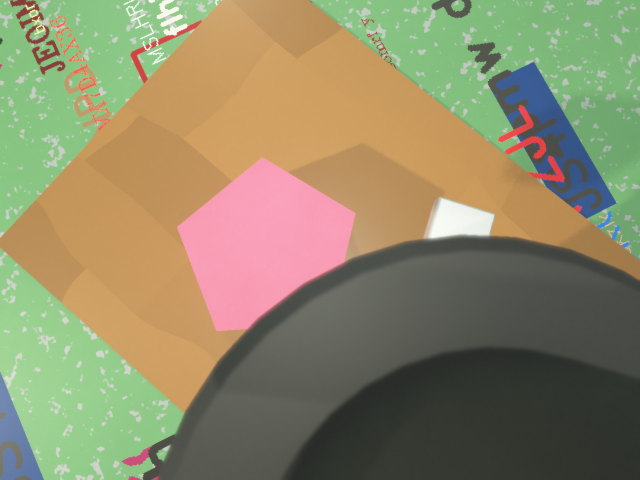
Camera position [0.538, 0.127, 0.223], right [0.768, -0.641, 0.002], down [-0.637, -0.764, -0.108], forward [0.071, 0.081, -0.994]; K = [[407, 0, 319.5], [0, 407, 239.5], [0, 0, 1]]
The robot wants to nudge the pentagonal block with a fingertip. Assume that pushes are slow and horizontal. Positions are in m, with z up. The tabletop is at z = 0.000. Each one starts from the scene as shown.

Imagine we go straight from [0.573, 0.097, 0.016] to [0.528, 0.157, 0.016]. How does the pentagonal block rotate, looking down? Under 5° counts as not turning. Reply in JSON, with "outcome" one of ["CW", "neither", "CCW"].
{"outcome": "neither"}

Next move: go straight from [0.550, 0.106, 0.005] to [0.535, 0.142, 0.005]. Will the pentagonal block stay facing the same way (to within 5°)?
Yes

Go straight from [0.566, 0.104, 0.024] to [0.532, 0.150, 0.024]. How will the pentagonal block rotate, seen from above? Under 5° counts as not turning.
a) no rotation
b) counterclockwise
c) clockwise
a
